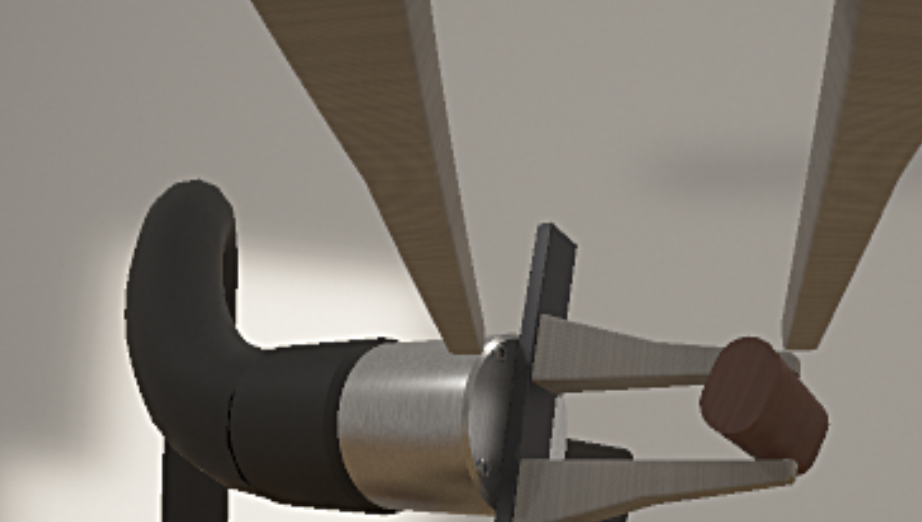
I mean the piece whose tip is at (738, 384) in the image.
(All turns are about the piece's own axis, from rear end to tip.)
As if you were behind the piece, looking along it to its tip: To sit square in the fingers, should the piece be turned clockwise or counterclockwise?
clockwise
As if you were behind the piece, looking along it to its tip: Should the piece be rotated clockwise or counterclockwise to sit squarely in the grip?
clockwise
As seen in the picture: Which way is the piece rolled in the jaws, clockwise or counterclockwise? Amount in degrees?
clockwise, 21 degrees
